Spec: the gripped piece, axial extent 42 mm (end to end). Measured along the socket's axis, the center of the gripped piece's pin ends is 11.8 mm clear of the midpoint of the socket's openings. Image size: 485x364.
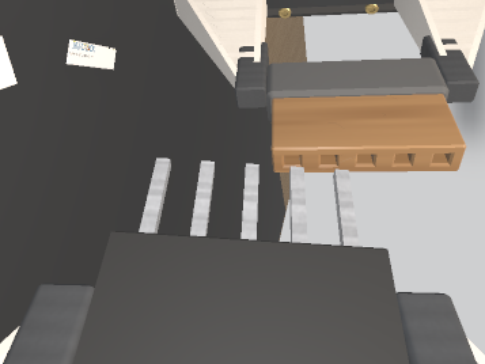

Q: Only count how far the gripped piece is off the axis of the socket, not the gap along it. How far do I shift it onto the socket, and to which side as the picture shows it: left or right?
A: 22.3 mm to the right
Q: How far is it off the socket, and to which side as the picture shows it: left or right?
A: 22.3 mm to the left
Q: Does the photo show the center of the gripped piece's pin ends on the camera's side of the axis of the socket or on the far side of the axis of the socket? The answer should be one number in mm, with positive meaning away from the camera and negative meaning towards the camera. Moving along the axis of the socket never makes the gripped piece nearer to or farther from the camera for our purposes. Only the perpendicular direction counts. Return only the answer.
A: -15.5
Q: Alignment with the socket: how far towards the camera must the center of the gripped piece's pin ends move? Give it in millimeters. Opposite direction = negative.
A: -15.5
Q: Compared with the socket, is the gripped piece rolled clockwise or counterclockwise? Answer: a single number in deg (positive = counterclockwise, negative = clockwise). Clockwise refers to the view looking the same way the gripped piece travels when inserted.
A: -8
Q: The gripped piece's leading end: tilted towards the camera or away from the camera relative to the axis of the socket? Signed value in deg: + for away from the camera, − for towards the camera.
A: -5
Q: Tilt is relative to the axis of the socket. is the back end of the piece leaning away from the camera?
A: yes
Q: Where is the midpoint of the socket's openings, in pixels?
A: (365, 160)
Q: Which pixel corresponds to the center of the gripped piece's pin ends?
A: (252, 167)
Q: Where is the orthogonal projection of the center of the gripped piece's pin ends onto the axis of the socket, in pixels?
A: (375, 210)
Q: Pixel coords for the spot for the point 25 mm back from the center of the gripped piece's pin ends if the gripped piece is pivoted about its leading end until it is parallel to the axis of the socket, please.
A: (243, 326)
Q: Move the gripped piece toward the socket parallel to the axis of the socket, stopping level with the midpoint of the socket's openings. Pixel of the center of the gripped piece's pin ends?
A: (254, 118)
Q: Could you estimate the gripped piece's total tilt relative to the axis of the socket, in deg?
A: 5°
